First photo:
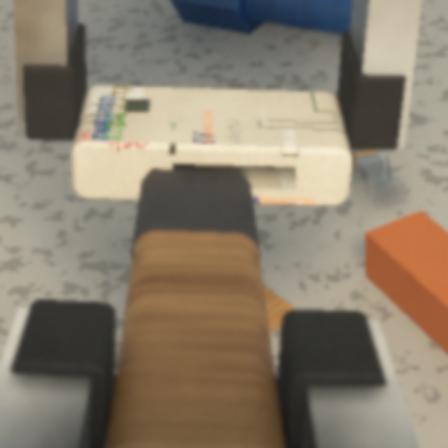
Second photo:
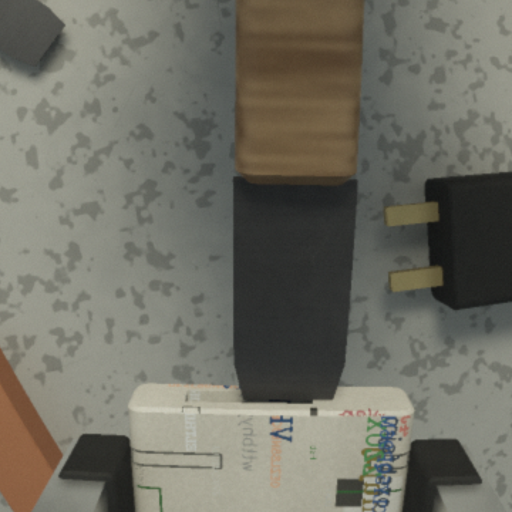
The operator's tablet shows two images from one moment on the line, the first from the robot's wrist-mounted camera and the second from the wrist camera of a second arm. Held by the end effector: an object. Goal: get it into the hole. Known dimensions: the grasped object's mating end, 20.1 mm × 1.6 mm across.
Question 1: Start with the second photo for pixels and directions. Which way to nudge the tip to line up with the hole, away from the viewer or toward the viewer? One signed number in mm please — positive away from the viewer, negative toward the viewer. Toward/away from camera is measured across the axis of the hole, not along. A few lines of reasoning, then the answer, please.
The second photo: tip at (288, 398), hole at (249, 397)
The first photo: tip at (196, 171), hole at (233, 176)
Let g be the gap along the axis, d the offset away from the second photo's camera, and s the offset to the right in the second photo
s ≈ 7.3 mm
In the second photo it looks -0.2 mm out along the axis: 0.92 g + 0.4 d - 0.01 s = -0.2
In the first photo it looks -1.3 mm out along the axis: 0.48 g + 0.87 d - 0.09 s = -1.3
Solving: g = 0.2 mm, d = -0.9 mm
So: 0.9

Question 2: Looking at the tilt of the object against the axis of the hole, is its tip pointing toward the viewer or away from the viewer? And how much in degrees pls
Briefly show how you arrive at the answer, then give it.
If it were straight, the object would be seen about 66° from end-on
It's seen about 57° from end-on
Its tail end leans 66 - 57 = 9° toward the viewer, so its tip points away from the viewer
So: 9 degrees away

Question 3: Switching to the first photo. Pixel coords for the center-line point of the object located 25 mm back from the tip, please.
(195, 219)

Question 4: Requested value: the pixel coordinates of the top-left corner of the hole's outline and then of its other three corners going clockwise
(171, 162), (296, 166), (294, 190), (171, 186)

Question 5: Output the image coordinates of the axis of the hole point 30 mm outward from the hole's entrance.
(237, 263)

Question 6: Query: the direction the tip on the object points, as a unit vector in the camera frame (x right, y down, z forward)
[0.04, -0.24, 0.97]

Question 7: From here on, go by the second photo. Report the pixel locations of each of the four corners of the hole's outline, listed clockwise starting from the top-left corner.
(187, 390), (311, 392), (313, 403), (184, 401)

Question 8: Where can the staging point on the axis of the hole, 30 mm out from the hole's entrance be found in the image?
(251, 239)

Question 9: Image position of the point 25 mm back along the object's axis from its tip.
(292, 275)

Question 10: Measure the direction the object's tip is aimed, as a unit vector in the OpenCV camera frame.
[-0.01, 0.91, 0.42]

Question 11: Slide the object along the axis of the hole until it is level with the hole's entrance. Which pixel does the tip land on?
(287, 400)

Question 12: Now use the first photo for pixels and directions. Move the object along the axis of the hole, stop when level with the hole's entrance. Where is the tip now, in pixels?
(196, 171)

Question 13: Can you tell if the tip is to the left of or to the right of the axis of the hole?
Left

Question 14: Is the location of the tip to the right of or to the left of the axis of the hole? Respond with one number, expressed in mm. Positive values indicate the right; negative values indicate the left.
-7.2
